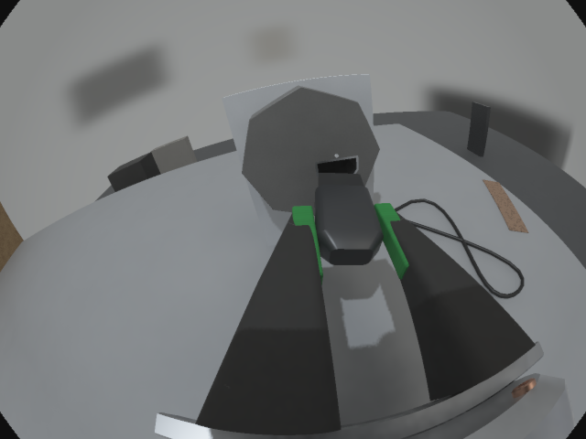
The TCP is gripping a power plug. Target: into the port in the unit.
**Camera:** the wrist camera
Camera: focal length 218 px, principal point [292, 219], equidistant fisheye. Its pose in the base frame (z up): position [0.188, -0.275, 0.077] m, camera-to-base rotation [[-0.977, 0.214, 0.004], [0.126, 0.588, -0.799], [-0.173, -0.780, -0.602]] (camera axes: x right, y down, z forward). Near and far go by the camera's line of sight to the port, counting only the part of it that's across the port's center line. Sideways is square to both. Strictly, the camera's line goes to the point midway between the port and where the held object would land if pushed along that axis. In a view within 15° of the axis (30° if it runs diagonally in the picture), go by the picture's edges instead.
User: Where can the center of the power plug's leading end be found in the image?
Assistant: [338, 182]
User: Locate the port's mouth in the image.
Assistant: [337, 170]
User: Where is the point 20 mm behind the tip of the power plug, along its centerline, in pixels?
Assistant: [343, 206]
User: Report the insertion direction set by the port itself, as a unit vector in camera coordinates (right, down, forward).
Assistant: [-0.07, -0.60, 0.80]
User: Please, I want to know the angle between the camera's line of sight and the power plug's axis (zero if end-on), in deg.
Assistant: 33
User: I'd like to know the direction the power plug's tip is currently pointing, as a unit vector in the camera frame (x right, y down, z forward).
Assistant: [0.07, -0.67, 0.74]
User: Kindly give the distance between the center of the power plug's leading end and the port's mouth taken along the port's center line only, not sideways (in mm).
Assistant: 7.9
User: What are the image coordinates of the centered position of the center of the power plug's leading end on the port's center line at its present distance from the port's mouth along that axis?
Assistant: [341, 176]
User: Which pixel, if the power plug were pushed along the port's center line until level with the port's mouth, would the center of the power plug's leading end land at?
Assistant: [335, 175]
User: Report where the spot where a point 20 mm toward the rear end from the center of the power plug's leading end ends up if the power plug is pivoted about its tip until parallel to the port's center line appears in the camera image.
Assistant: [349, 202]
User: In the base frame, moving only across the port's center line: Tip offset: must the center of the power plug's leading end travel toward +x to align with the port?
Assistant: No
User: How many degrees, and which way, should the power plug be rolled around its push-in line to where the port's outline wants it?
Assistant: 8° counterclockwise.
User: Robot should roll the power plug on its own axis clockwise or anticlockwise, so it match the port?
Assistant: anticlockwise
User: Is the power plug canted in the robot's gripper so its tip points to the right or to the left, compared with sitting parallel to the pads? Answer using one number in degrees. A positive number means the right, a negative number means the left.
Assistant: 6
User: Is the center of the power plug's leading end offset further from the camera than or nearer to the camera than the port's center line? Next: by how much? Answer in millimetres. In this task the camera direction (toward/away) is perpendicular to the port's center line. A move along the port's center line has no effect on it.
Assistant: 2.1 mm further
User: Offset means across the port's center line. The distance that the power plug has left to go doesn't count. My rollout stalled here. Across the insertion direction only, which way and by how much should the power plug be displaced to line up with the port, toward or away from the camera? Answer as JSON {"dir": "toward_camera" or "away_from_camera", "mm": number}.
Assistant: {"dir": "toward_camera", "mm": 2.1}
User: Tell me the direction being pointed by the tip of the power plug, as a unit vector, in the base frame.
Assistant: [-0.21, -0.98, 0.06]
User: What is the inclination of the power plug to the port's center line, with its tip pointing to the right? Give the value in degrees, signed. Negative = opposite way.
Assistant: 9
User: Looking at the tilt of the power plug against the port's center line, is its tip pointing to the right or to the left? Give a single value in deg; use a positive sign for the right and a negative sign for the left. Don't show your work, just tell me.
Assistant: 9
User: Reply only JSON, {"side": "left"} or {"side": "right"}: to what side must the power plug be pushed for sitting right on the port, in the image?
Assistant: {"side": "right"}
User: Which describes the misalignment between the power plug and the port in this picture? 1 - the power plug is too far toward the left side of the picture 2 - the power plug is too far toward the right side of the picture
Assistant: 1
